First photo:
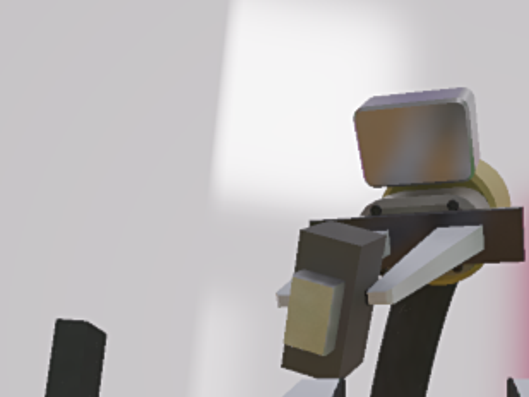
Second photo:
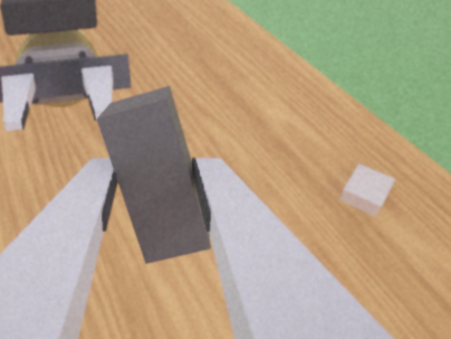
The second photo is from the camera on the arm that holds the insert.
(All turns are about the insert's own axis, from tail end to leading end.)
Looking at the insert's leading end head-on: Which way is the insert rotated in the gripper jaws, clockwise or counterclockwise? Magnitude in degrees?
16.7° clockwise
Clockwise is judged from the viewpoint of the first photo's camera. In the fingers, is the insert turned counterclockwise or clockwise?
Clockwise
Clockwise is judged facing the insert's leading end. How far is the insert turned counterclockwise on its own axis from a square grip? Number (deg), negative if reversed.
-16.7
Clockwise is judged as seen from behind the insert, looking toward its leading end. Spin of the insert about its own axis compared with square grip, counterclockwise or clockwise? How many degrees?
16.7° counterclockwise
